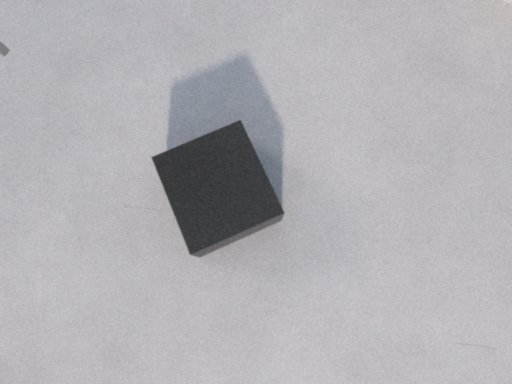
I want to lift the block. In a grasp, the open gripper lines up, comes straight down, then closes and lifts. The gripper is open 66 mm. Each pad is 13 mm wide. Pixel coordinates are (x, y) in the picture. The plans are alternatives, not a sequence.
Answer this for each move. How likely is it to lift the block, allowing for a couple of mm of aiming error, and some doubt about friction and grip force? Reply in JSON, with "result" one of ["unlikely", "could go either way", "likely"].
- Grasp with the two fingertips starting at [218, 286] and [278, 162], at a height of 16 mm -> {"result": "unlikely"}
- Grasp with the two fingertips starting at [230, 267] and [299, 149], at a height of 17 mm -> {"result": "unlikely"}
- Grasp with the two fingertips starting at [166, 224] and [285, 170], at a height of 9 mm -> {"result": "likely"}
